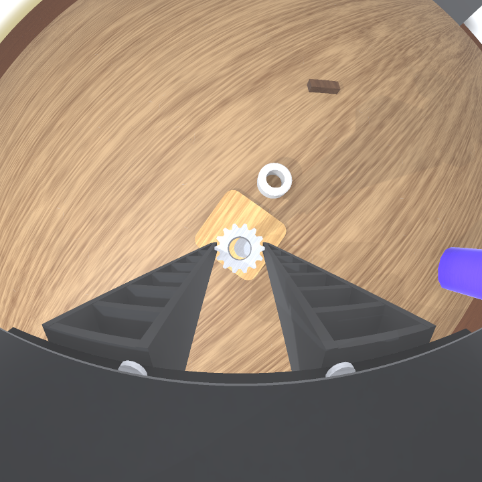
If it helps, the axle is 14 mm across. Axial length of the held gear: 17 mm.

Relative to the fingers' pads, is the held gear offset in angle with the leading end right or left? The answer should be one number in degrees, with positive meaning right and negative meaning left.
0
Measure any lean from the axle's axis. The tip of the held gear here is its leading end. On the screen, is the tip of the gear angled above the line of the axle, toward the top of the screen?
No
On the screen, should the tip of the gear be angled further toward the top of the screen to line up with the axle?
Yes
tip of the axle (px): (243, 248)
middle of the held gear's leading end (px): (239, 248)
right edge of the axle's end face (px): (253, 248)
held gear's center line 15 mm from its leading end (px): (239, 248)
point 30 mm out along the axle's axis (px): (244, 251)
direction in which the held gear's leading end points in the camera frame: [0.00, 0.04, 1.00]
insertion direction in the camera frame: [0.00, -0.03, 1.00]
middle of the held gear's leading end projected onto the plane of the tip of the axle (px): (239, 248)
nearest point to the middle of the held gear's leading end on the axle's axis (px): (243, 248)
